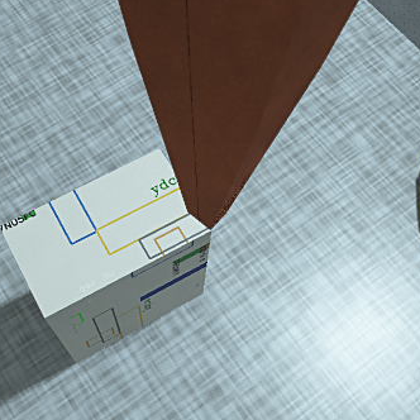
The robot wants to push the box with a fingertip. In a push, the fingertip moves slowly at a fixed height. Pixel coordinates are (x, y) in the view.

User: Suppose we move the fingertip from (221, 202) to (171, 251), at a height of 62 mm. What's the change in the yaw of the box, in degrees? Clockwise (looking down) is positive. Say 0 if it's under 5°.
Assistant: 9
